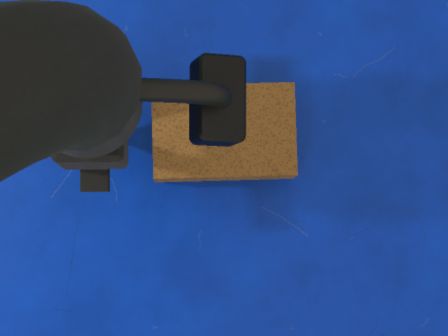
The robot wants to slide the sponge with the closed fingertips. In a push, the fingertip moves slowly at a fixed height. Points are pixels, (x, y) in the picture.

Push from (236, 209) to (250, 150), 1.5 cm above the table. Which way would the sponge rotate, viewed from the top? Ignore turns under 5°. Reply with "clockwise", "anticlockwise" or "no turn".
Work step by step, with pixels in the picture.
In the picture, it goes mostly up.
The center of mass is at (223, 133).
The push's line passes right of the center of mass.
Pushing up, right of the center of mass, turns it counterclockwise.
Answer: anticlockwise
